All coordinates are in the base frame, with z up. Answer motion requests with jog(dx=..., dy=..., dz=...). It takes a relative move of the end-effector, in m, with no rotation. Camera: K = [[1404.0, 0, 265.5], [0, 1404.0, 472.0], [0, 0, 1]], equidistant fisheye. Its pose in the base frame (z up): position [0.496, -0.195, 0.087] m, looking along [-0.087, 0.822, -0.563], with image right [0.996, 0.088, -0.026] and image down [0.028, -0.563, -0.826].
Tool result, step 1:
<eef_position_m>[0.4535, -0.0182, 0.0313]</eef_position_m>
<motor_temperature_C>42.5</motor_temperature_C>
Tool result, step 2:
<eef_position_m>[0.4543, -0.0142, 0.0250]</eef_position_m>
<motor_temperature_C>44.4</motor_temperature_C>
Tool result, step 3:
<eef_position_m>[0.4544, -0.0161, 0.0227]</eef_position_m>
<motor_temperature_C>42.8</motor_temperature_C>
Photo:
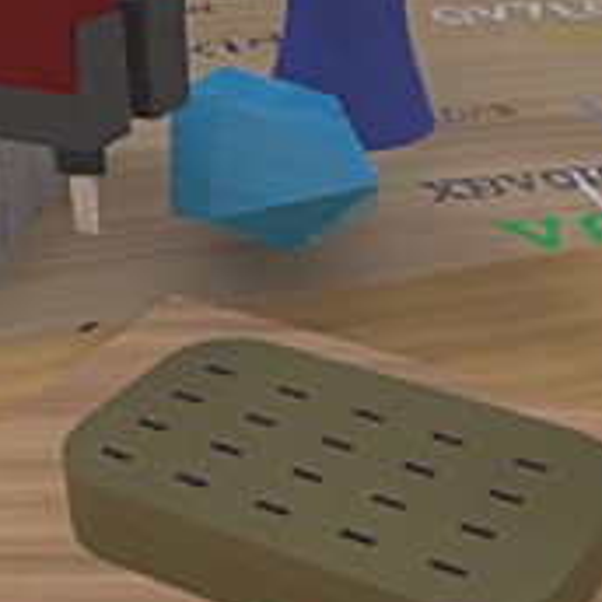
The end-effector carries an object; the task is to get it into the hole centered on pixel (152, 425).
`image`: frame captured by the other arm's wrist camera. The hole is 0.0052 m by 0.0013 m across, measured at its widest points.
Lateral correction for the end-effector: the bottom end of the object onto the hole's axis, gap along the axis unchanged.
jog(dx=0.0080, dy=-0.0050, dz=0.0000)
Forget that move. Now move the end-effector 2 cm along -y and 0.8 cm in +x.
jog(dx=0.0080, dy=-0.0200, dz=0.0000)
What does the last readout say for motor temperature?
42.8 C
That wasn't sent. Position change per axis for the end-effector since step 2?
[0.0001, -0.0019, -0.0023]
